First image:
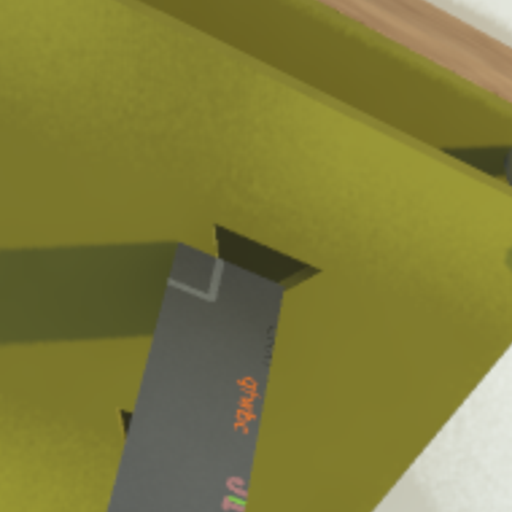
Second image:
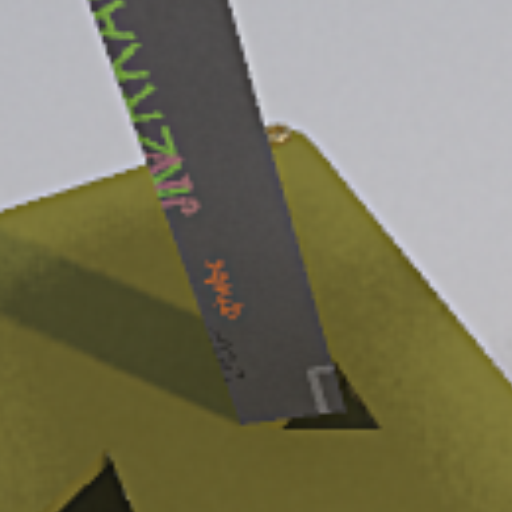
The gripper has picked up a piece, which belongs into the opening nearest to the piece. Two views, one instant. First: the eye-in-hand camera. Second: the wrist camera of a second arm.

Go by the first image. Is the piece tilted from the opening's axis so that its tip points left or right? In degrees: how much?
7° right
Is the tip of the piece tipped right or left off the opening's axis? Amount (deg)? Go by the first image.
7° right
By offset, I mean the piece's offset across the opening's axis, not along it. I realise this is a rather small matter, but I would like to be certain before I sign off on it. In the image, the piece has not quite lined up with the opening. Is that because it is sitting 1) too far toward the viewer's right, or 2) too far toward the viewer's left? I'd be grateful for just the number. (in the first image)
2
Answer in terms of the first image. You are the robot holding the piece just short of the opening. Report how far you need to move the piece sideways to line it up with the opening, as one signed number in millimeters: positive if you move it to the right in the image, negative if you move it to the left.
+4.5 mm
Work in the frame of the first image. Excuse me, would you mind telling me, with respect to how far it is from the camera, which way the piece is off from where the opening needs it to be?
Too far from the camera
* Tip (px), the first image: [220, 288]
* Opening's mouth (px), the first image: [253, 274]
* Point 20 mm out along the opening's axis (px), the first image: [252, 369]
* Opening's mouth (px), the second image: [327, 404]
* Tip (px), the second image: [295, 397]
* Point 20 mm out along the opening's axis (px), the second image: [310, 305]
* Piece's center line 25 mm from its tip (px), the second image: [253, 265]
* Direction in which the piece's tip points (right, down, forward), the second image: [0.16, 0.77, 0.62]
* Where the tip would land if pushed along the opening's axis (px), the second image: [296, 400]
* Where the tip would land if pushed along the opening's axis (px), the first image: [220, 285]
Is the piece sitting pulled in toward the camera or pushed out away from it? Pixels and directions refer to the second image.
Pushed out away from the camera, 2.1 mm.
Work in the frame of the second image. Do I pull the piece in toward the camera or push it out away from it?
Pull it in toward the camera, 2.1 mm.
